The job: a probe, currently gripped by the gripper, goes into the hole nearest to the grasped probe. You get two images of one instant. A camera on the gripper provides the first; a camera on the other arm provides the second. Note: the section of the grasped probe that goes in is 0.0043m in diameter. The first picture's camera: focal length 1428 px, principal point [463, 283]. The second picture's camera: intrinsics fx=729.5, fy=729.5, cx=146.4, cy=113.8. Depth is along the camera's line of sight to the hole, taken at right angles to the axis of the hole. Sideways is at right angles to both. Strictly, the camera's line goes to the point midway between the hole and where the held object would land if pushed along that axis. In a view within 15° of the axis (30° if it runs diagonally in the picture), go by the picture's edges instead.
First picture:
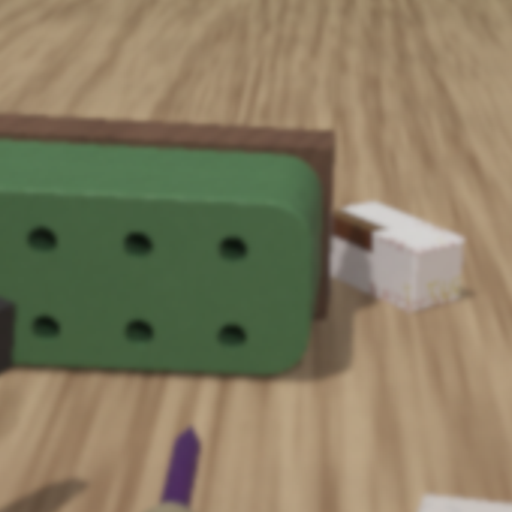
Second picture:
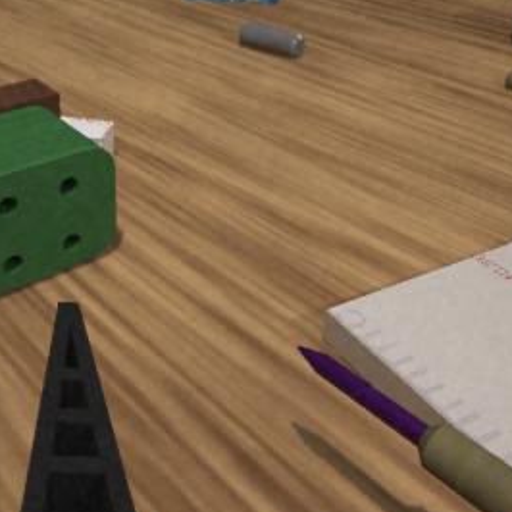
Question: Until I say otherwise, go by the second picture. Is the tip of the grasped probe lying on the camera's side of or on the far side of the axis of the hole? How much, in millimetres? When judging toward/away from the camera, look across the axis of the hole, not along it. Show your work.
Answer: The second picture: tip at [297, 346], hole at [68, 186]
The first picture: tip at [191, 426], hole at [232, 249]
Let g be the gap along the axis, d the offset away from the second picture's camera, and s the offset downward in the second picture
s ≈ -4.4 mm
In the second picture it looks 56.9 mm out along the axis: 0.64 g + 0.77 d + 0.01 s = 56.9
In the first picture it looks 3.0 mm across the axis (right is positive): 0.85 d - 0.52 s = 3.0
Solving: g = 88.0 mm, d = 0.8 mm
Answer: 0.8 mm to the far side

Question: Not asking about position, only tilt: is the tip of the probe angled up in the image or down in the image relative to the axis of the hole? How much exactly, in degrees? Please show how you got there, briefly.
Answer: Tip at [297, 346]
30 mm back along its center line: [428, 440]
If it were straight, that would be at [423, 445]
The difference has a component of 6.7 px up in the image
At about 5.79 px/mm, that's 6.7 / 5.79 = 1.2 mm
Its rear end leans asin(1.2 / 30) = 2° that way, so its tip points down in the image
Answer: 2 deg down
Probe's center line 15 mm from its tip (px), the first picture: [181, 473]
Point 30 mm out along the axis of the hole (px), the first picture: [214, 301]
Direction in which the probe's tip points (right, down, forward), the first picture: [-0.09, -0.34, 0.94]
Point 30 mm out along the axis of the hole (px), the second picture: [125, 233]
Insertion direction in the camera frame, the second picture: [-0.57, -0.33, 0.75]
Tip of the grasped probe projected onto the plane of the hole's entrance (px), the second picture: [80, 176]
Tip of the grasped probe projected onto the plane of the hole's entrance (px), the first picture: [251, 240]
